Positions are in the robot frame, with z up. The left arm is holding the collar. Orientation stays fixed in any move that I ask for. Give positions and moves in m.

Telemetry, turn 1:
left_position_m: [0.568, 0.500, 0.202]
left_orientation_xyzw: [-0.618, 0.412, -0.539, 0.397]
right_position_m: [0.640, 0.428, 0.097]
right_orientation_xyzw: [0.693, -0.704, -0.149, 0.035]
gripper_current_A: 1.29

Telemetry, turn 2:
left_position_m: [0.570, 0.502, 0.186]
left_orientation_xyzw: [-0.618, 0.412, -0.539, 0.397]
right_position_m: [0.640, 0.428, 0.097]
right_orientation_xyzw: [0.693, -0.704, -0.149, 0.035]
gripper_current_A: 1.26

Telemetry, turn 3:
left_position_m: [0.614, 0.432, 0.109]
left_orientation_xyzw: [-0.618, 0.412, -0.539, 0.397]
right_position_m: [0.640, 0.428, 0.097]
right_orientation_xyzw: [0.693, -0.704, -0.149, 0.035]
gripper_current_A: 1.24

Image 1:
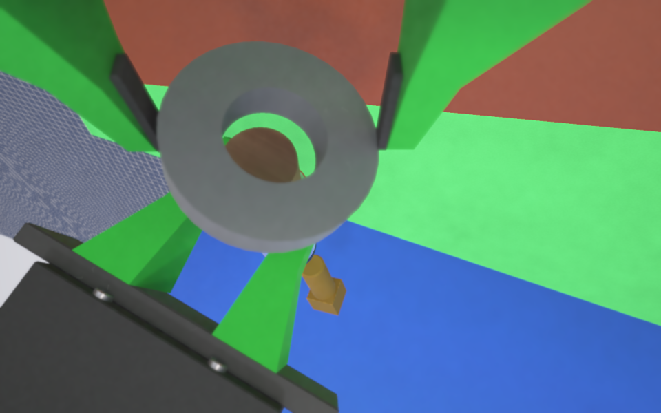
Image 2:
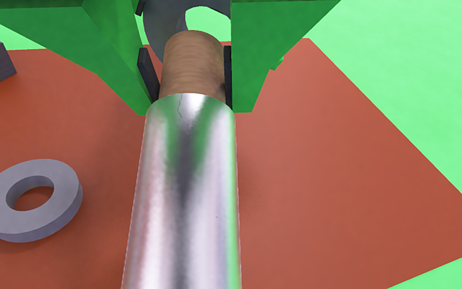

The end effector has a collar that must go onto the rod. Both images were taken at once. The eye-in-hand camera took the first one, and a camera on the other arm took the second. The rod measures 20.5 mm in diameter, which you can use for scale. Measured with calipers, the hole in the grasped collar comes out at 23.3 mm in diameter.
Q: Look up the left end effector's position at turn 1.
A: [0.568, 0.500, 0.202]
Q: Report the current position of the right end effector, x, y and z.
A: [0.640, 0.428, 0.097]
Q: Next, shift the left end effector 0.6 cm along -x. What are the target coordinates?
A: [0.608, 0.432, 0.109]
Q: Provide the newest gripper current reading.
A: 1.24 A
